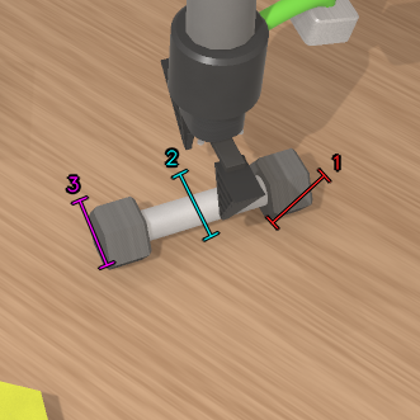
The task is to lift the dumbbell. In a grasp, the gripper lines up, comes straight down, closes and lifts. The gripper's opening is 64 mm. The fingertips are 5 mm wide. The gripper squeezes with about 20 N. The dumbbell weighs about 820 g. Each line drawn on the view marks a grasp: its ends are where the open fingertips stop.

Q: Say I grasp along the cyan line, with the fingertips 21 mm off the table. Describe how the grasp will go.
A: It's held firmly, and lifts cleanly.
